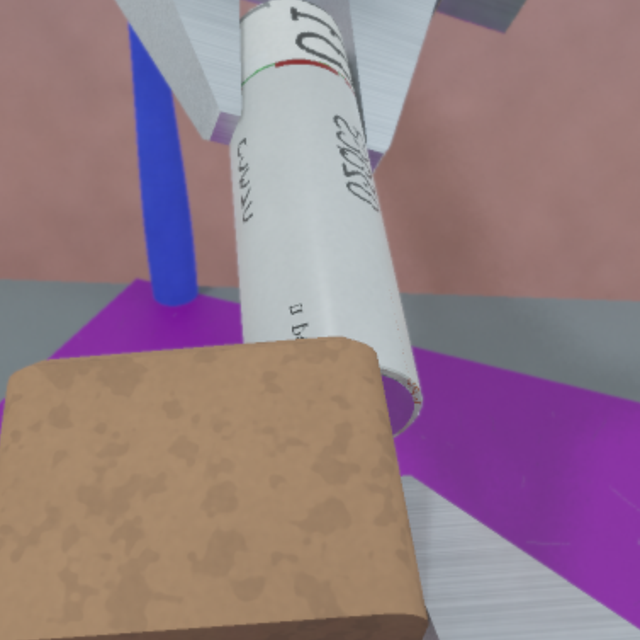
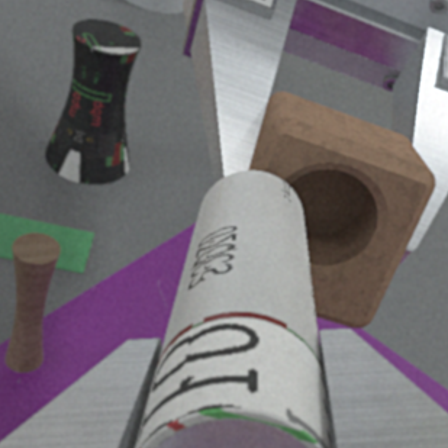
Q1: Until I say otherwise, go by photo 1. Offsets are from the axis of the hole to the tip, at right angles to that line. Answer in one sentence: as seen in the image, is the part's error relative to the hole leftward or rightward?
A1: Its error is rightward.

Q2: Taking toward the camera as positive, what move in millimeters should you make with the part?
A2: 3.6 mm
